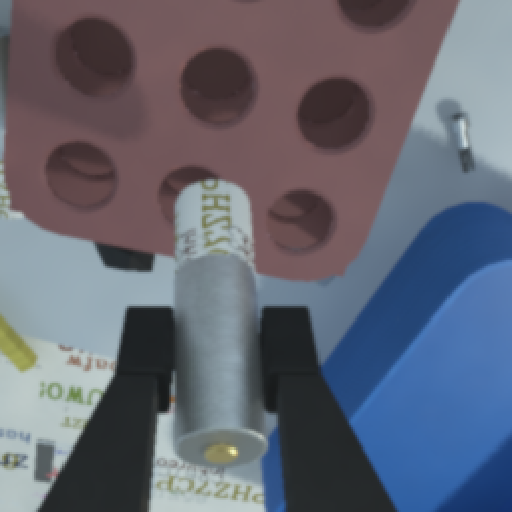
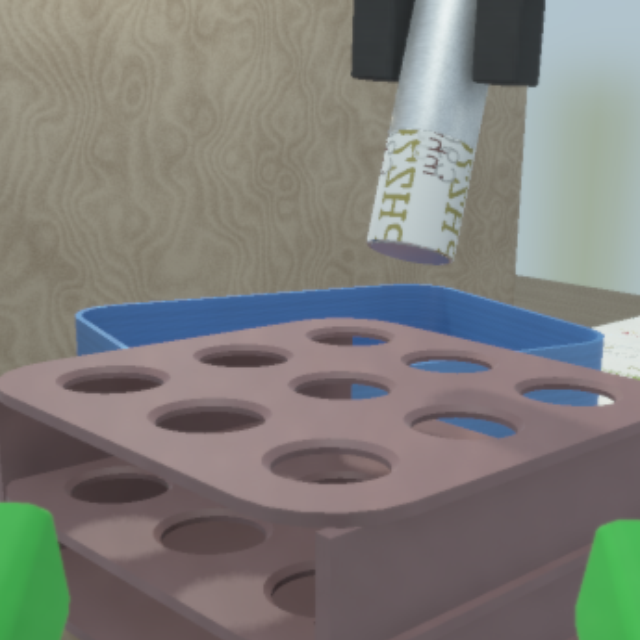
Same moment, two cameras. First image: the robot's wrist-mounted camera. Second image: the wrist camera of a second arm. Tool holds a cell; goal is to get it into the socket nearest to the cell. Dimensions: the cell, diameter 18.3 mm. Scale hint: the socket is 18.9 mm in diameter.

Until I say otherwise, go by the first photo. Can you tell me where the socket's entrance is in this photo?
x=191, y=200
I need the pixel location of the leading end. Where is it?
x=212, y=206
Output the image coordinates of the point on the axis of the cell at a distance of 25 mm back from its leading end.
x=215, y=287
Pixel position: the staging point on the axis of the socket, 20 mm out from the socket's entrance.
x=189, y=232
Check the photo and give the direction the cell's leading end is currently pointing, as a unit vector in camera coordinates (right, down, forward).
[-0.03, -0.83, 0.56]
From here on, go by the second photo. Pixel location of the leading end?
x=409, y=254
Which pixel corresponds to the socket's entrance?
x=449, y=360
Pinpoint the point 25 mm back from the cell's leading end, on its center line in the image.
x=433, y=135
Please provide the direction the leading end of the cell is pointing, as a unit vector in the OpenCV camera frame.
[-0.20, 0.98, -0.02]
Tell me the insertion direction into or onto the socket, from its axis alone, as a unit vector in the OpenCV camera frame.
[-0.03, 0.95, 0.32]
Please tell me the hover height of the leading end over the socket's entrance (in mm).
23.3
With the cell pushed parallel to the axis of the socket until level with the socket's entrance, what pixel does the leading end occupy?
x=406, y=364
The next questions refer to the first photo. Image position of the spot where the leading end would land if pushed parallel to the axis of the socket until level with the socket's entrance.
x=212, y=171
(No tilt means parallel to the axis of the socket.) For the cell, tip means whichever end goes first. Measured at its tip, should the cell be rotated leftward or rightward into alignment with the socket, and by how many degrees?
Rightward, 2°
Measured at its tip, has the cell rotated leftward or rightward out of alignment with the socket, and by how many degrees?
Leftward, 2°
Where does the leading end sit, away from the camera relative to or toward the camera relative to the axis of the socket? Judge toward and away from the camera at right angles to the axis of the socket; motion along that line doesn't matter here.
Toward
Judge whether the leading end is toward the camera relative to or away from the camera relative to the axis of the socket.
Toward
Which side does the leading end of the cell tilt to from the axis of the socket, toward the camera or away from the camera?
Toward
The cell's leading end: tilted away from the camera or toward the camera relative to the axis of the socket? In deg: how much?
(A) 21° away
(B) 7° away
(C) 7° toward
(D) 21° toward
D
